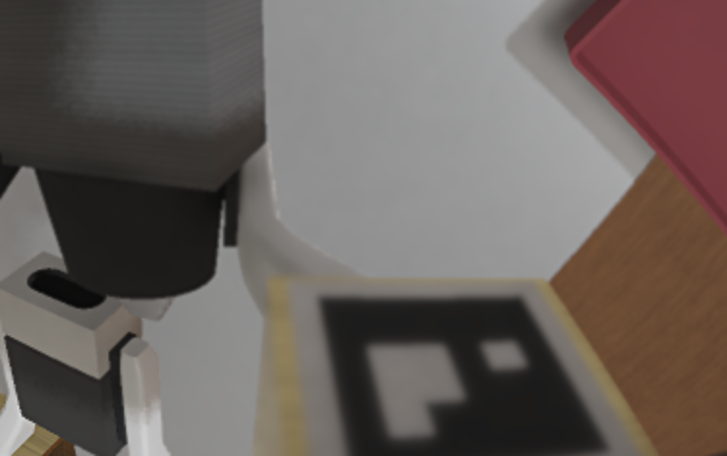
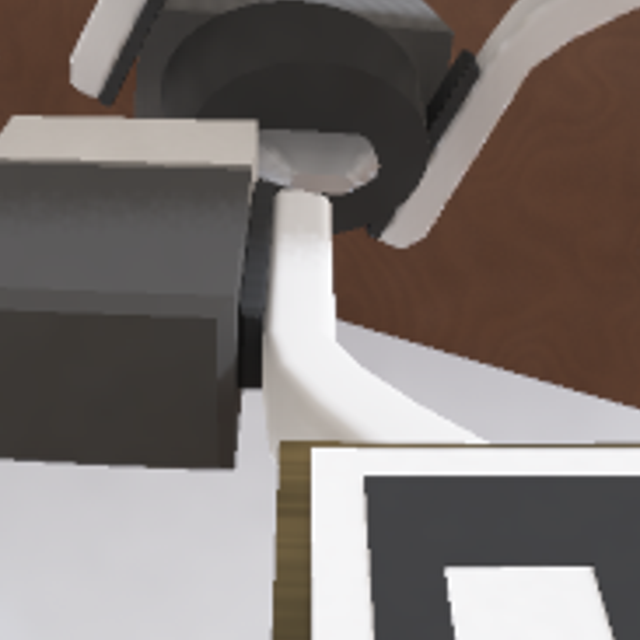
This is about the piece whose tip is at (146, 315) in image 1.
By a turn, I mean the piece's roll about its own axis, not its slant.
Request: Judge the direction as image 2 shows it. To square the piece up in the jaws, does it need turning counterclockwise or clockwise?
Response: Clockwise
